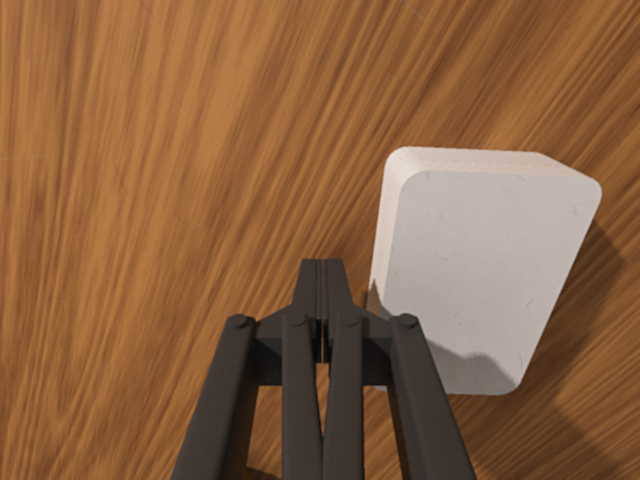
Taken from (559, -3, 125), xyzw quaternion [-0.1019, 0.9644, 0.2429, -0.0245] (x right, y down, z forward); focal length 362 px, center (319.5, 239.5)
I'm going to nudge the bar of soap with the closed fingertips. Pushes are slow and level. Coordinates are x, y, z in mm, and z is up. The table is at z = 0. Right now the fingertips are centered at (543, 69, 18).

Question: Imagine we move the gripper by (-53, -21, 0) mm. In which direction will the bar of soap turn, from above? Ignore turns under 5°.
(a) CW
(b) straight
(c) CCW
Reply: a

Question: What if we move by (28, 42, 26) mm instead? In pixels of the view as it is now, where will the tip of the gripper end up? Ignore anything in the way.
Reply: (217, 408)
